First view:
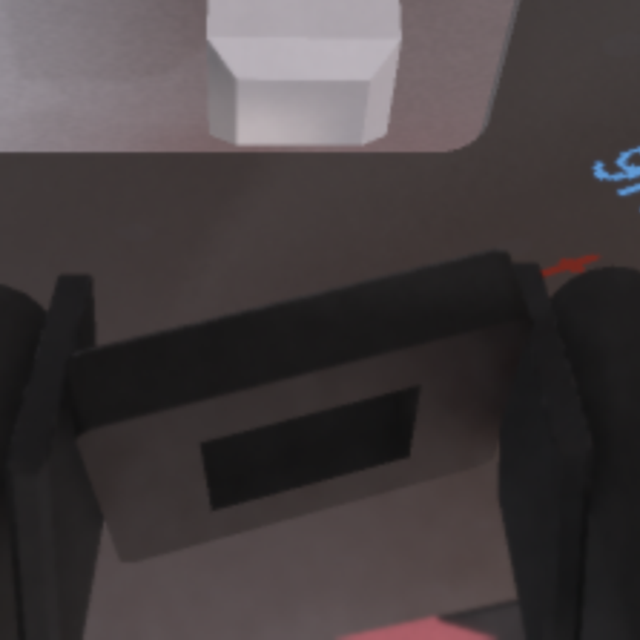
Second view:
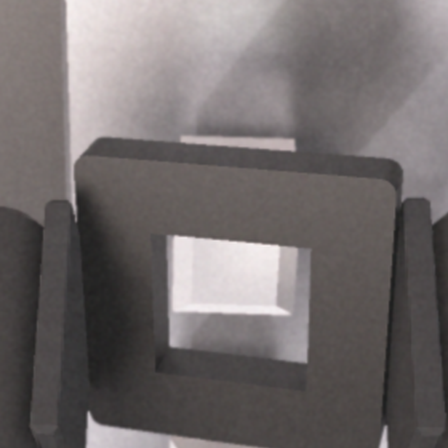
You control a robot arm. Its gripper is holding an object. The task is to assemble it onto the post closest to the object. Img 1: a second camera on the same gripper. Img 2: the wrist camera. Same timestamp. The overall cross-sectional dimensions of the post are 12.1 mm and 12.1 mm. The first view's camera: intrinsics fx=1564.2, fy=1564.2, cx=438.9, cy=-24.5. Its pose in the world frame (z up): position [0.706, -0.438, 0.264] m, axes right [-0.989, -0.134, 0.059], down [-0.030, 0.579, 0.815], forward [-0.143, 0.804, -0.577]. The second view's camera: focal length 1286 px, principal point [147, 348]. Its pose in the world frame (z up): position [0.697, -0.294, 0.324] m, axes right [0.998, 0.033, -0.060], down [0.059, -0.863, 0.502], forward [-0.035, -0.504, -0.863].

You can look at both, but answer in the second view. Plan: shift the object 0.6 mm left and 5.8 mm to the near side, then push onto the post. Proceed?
Not yet. That move goes the wrong way. Swing the object's back end 13° right, pivoting on its leading end. Turn it 2° clockwise, as seen from its back end. Shift the object 0.6 mm left and 5.8 mm to the far side. Then push it straight on.
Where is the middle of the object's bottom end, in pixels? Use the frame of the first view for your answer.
[294, 380]
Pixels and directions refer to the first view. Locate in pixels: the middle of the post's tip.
[301, 113]
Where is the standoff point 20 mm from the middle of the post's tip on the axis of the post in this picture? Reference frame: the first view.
[304, 415]
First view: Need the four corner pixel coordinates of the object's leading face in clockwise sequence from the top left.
[59, 353], [510, 241], [472, 400], [109, 498]
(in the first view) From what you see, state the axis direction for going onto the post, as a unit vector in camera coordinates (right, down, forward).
[-0.06, -0.81, 0.58]
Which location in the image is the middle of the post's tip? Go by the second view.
[235, 267]
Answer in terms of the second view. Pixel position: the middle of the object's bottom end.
[242, 288]
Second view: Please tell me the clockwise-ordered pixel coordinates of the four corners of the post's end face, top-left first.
[193, 227], [280, 229], [275, 306], [191, 303]
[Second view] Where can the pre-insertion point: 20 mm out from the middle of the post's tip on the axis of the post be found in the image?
[234, 374]
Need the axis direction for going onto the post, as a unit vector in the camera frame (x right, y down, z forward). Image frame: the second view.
[0.06, -0.50, 0.86]
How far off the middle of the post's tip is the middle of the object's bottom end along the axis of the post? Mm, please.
15.6 mm
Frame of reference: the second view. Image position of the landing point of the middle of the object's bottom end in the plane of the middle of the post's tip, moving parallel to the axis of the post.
[241, 212]
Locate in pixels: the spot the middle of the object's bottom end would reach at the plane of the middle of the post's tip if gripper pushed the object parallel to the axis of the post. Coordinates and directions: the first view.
[293, 157]
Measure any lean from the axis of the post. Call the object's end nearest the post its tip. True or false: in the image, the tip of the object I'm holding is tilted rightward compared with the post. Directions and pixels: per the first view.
False
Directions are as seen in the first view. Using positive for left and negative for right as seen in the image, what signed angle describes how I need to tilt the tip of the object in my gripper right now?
-13°
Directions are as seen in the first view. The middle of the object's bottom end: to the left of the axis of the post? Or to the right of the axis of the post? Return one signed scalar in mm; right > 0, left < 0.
-0.6
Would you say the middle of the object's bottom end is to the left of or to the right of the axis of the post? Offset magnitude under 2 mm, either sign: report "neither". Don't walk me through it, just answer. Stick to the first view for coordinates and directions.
neither
